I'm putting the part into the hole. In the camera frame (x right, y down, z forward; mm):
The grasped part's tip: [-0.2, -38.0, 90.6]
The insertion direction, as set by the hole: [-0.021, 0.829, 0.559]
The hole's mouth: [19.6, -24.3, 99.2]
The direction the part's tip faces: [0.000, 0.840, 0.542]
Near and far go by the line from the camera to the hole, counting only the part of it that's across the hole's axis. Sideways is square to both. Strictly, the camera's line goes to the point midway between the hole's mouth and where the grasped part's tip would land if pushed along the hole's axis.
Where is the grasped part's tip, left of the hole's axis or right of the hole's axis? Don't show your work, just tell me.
left

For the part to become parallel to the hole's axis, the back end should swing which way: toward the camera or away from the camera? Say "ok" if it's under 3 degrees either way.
ok

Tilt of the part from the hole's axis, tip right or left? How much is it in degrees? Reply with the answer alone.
right, 1.3 degrees
